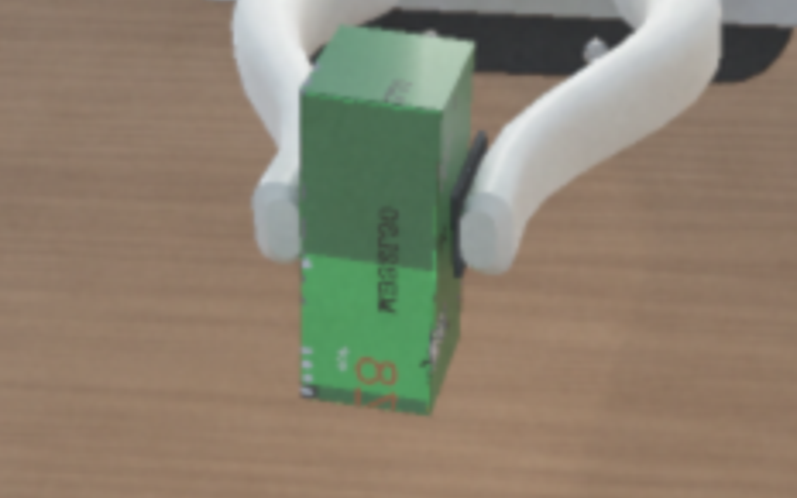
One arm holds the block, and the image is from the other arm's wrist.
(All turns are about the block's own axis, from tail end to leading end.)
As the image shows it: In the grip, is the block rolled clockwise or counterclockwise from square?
Clockwise
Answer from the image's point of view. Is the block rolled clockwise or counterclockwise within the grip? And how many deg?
Clockwise, 5°
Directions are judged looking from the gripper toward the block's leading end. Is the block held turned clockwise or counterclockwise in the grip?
Counterclockwise
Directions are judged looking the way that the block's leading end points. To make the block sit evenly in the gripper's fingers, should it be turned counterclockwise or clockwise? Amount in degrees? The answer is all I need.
Clockwise, 5°
